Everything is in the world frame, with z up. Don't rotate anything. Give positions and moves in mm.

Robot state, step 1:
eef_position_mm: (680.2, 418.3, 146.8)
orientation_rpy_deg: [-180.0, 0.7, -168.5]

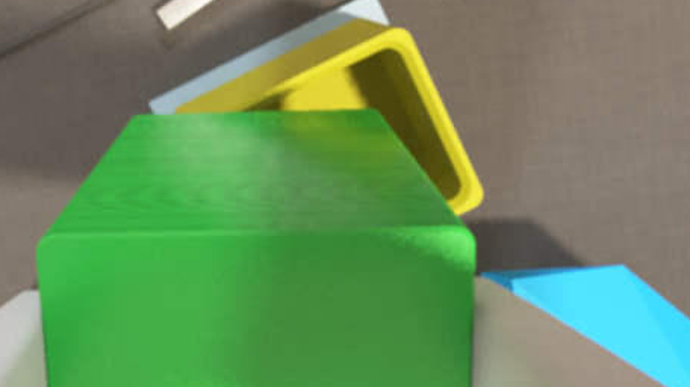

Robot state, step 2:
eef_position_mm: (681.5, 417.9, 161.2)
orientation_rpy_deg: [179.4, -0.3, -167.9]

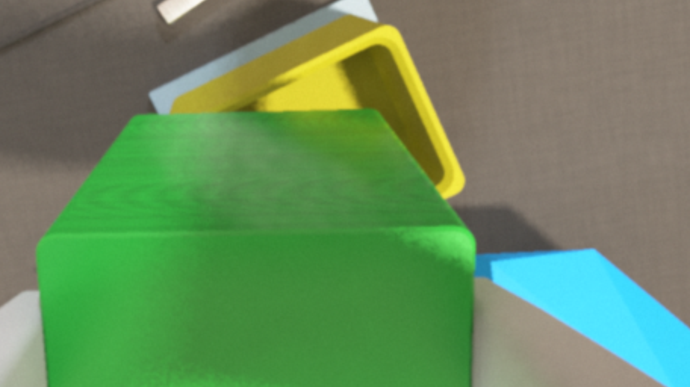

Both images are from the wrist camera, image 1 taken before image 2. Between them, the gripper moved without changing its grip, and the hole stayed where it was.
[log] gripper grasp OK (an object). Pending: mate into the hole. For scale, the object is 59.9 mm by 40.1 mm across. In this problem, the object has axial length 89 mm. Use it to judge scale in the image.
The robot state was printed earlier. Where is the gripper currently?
(681.5, 417.9, 161.2)
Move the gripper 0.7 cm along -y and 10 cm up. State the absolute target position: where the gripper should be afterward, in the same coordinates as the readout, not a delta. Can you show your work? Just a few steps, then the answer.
Now at (681.5, 417.9, 161.2)
Move by (0.0, -7.0, 100.0)
x: 681.5 + 0.0 = 681.5
y: 417.9 - 7.0 = 410.9
z: 161.2 + 100.0 = 261.2
Answer: (681.5, 410.9, 261.2)
